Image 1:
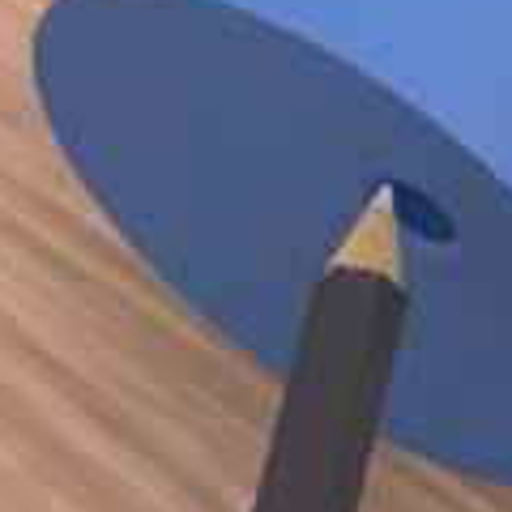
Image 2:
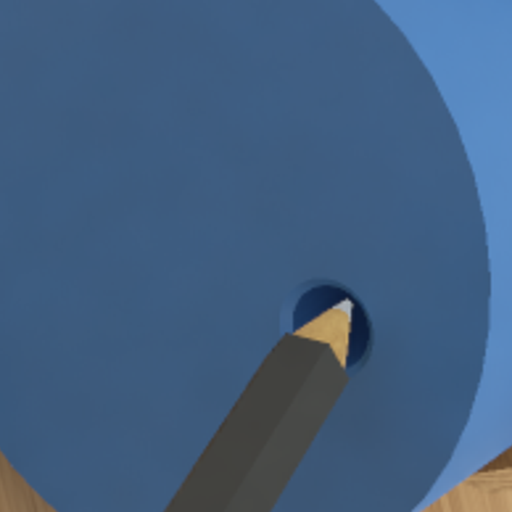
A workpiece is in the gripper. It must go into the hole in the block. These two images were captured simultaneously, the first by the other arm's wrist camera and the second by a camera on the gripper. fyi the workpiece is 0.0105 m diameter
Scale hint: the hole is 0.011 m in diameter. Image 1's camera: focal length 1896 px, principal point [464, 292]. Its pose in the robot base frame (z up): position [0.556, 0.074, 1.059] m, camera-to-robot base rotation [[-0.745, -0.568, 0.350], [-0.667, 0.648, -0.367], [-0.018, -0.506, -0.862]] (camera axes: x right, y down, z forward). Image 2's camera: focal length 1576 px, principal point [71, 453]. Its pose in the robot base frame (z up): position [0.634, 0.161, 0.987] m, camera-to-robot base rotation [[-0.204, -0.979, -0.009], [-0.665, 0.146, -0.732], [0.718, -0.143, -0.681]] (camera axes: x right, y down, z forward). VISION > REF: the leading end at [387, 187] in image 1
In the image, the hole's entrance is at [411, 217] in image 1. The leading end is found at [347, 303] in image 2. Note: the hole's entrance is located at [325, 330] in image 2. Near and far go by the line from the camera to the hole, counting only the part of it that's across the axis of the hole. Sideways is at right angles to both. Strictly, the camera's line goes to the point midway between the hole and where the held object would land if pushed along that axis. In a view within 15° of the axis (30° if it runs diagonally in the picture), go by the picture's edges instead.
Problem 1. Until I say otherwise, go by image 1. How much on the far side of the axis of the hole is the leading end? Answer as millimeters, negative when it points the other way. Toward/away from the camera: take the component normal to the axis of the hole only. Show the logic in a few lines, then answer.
Image 1: leading end at [387, 187], hole at [411, 217]
Image 2: leading end at [347, 303], hole at [325, 330]
Let g be the gap along the axis, d the offset away from image 1's camera, and s the offset to the right in image 1
s ≈ -4.1 mm
In image 1 it looks -1.1 mm out along the axis: 0.9 g + 0.43 d = -1.1
In image 2 it looks -1.7 mm across the axis (down is positive): -0.54 d + 0.84 s = -1.7
Solving: g = 0.3 mm, d = -3.2 mm
Final answer: -3.2
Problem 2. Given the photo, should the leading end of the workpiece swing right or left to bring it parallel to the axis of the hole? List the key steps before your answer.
Leading end at [387, 187]
30 mm back along its center line: [327, 424]
If it were straight, that would be at [231, 391]
The difference has a component of 95.7 px right
At about 9.57 px/mm, that's 95.7 / 9.57 = 10.0 mm
Its rear end leans asin(10.0 / 30) = 19° that way, so its leading end points left
Final answer: Right
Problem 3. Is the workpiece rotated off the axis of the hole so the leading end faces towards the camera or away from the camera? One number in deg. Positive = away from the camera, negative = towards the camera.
8
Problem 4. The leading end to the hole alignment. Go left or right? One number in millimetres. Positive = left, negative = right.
-4.1
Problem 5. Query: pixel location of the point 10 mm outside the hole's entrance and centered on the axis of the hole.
[362, 282]
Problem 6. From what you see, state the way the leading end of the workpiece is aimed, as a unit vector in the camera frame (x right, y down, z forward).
[0.19, -0.85, 0.50]
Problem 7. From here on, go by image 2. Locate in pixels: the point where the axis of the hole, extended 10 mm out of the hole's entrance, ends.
[283, 351]
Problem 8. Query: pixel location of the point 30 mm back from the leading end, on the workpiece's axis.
[251, 457]
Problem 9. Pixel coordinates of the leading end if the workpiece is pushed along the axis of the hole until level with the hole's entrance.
[349, 302]
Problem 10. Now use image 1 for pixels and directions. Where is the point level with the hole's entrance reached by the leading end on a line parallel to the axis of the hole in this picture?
[389, 185]
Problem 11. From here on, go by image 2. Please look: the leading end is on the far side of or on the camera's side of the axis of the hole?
Camera's side
